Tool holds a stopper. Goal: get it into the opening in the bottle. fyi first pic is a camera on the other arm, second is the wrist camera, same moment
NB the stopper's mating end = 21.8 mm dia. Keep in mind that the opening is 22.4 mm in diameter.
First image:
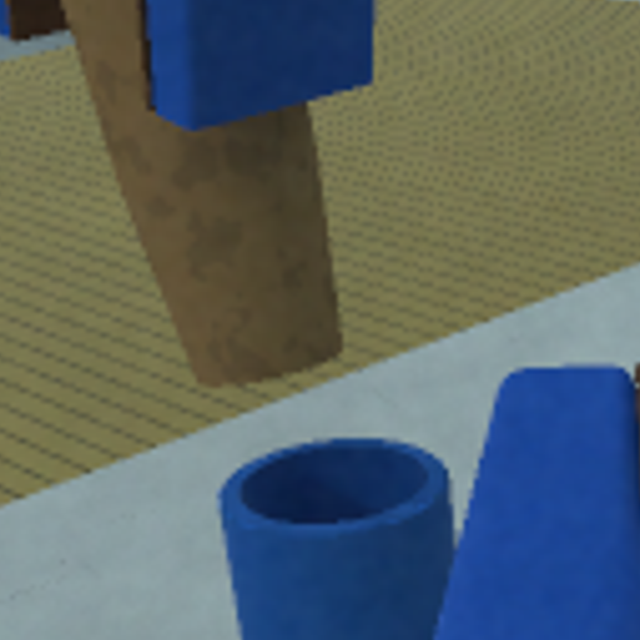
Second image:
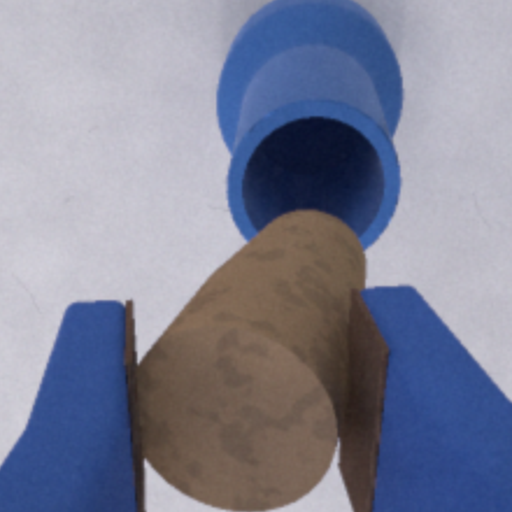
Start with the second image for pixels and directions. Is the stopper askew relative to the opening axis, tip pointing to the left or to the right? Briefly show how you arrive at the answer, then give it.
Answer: Tip at (308,266)
30 mm back along its center line: (260,360)
If it were straight, that would be at (311,365)
The difference has a component of 50.4 px to the left
At about 8.49 px/mm, that's 50.4 / 8.49 = 5.9 mm
Its tail end leans asin(5.9 / 30) = 11° that way, so its tip points to the right
So: Right
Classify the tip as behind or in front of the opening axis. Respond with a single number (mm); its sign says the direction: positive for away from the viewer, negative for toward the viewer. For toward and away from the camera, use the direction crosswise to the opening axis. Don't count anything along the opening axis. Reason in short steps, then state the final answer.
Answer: The second image: tip at (308,266), opening at (312,189)
The first image: tip at (270,364), opening at (333,483)
Let g be the gap along the axis, d the offset away from the second image's camera, and s the offset to the right in the second image
s ≈ -1.1 mm
In the second image it looks 10.8 mm out along the axis: 0.31 g + 0.95 d + 0.01 s = 10.8
In the first image it looks 14.1 mm out along the axis: 0.91 g - 0.26 d - 0.31 s = 14.1
Solving: g = 16.8 mm, d = 5.9 mm
So: +5.9
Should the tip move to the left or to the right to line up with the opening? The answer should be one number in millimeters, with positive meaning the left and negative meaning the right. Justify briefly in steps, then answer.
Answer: Tip at (308,266), opening at (312,189)
Gap along the axis ≈ 16.8 mm
Pushed straight in, it lands at (307,226)
Its miss has a component of 6.9 px to the left
Scale that way ≈ 6.31 px/mm
Offset = 6.9 / 6.31 = 1.1 mm
So: -1.1
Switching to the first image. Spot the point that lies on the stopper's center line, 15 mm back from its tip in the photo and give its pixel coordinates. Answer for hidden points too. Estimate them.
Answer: (236,233)
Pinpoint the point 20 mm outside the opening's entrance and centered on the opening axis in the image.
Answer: (312,323)
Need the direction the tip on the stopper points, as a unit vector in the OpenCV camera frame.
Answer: [0.18, 0.92, 0.36]
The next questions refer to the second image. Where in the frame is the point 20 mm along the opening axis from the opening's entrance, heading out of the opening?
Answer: (314,234)
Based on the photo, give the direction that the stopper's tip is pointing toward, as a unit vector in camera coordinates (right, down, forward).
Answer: [0.30, -0.52, 0.80]
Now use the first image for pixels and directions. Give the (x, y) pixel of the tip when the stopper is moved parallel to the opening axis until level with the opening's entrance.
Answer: (289,498)
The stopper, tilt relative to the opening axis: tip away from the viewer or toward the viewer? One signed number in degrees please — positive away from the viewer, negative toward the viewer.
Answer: -10
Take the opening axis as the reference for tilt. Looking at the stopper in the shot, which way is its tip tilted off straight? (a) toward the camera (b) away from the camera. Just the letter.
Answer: a
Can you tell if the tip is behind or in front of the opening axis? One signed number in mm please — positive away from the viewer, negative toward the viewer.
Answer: -3.0
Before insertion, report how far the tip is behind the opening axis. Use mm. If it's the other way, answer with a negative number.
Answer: -3.0
